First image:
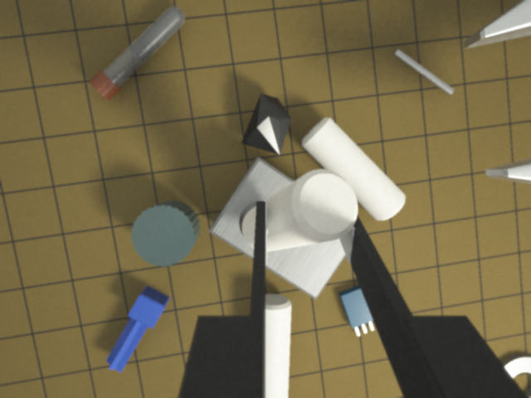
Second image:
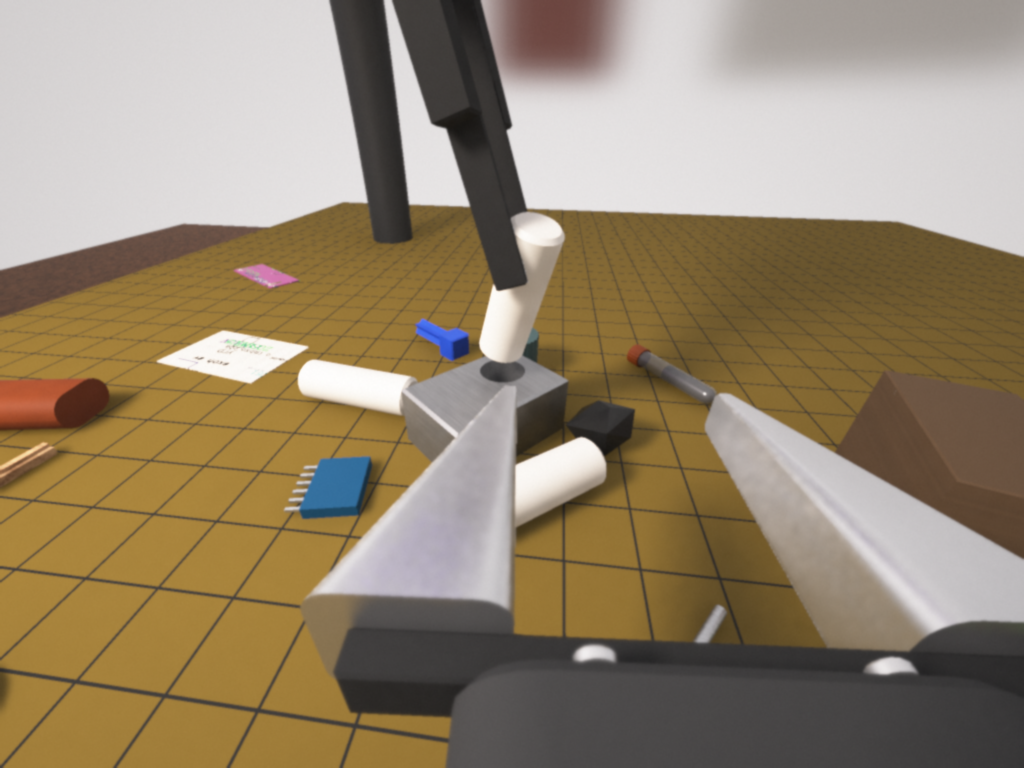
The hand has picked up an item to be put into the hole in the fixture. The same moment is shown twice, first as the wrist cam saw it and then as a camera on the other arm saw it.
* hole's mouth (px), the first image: (261, 222)
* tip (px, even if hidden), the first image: (263, 228)
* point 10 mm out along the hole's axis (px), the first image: (262, 225)
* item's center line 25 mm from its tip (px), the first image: (279, 222)
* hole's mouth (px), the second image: (502, 370)
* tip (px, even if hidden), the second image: (500, 348)
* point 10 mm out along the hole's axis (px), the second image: (502, 354)
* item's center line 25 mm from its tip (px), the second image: (511, 312)
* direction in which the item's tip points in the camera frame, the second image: [-0.22, 0.64, 0.74]
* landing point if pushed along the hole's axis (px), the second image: (500, 370)
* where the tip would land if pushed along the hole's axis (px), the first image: (261, 224)
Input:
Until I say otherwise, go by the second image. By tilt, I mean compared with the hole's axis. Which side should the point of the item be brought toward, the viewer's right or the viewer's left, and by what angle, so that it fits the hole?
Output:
The viewer's right, 12°
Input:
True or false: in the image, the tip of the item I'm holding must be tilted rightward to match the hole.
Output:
True
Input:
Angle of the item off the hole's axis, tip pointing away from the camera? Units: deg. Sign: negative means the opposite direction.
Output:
+17
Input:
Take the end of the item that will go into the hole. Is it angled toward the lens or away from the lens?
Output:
Away from the lens
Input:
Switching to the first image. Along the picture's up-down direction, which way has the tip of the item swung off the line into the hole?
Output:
Downward
